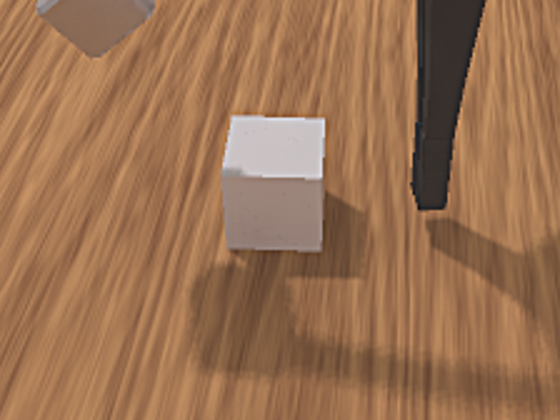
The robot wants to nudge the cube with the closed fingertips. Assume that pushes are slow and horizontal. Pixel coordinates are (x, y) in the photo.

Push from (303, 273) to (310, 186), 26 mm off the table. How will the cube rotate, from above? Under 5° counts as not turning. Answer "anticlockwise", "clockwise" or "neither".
anticlockwise
